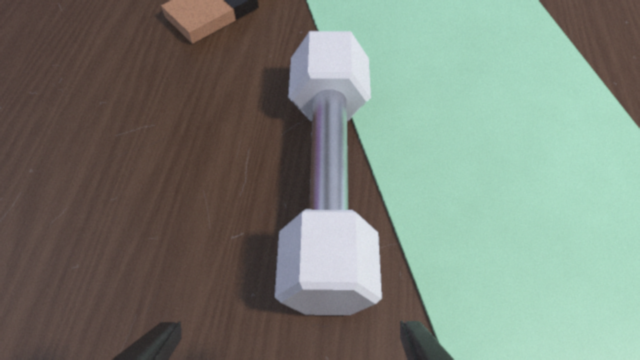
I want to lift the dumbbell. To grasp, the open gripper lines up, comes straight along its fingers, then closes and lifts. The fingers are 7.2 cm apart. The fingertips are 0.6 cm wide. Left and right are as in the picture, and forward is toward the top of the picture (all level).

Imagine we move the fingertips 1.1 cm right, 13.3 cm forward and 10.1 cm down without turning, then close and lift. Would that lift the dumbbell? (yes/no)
yes

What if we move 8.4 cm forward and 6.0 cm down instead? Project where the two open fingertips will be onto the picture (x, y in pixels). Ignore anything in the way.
(235, 199) and (370, 198)

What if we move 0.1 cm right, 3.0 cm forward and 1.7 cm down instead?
(206, 264) and (389, 263)

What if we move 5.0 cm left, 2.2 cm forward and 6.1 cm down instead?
(115, 316) and (270, 316)

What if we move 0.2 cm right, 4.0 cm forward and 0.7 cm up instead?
(197, 213) and (397, 212)
